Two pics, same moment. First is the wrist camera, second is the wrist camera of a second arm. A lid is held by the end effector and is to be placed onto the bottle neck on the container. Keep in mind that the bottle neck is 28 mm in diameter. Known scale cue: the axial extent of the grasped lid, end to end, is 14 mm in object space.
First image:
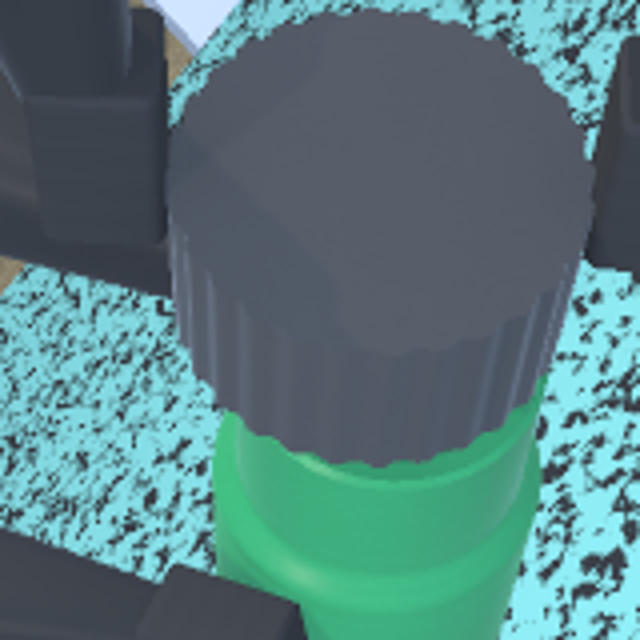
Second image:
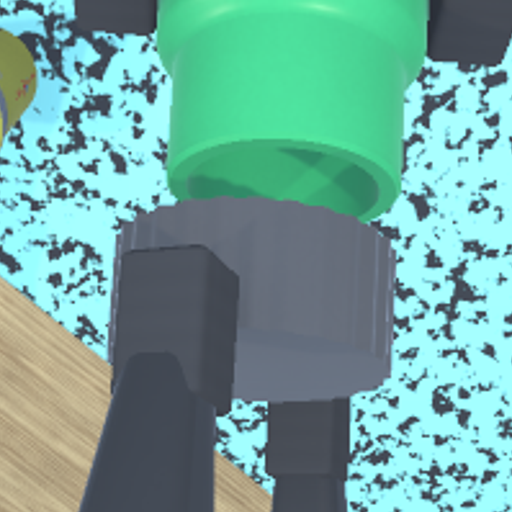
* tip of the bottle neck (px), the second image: x=282, y=192
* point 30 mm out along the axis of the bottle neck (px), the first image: x=428, y=73
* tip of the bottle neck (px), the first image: x=392, y=350
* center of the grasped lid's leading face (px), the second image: x=255, y=254
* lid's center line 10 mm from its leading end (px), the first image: x=377, y=210
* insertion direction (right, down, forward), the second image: [0.06, -0.99, 0.14]
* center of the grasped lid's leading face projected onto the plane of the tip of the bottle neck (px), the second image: x=259, y=184
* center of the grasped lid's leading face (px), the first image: x=368, y=299
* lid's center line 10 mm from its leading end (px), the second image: x=250, y=338
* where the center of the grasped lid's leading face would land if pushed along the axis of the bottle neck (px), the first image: x=361, y=366
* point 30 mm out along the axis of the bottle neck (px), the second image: x=268, y=439
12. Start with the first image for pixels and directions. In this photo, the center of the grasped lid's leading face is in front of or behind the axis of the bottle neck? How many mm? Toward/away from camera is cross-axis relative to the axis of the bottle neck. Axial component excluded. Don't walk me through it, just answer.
in front, 2 mm
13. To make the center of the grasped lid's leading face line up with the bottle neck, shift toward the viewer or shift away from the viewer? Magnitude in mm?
away, 2 mm
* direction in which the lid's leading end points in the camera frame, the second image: [0.06, -0.99, 0.14]
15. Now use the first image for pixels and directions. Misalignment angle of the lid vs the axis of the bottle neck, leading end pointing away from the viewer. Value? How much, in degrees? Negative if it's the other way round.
0
